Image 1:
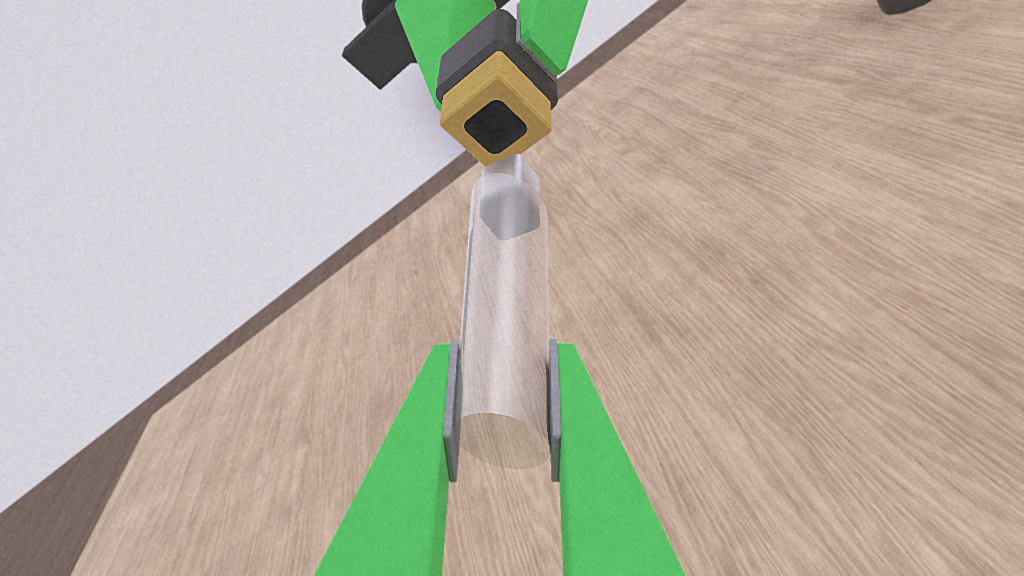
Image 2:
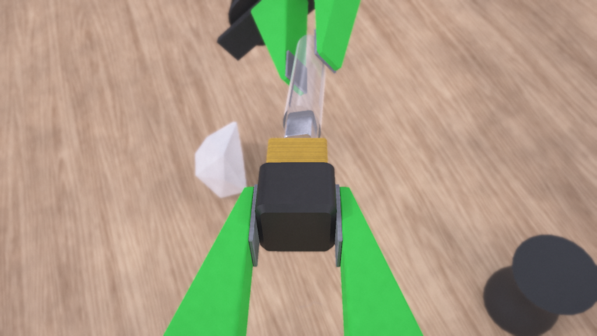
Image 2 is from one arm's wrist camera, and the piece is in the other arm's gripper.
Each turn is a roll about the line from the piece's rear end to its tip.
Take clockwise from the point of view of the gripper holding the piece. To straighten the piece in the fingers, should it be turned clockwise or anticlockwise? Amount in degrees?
Clockwise, 29.0°
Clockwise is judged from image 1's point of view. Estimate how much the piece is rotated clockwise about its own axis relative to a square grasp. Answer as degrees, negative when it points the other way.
-29.0
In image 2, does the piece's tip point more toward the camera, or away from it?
Toward
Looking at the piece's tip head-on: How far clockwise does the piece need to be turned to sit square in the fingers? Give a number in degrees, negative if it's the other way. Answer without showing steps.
-29.0
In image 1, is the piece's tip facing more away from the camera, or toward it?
Away
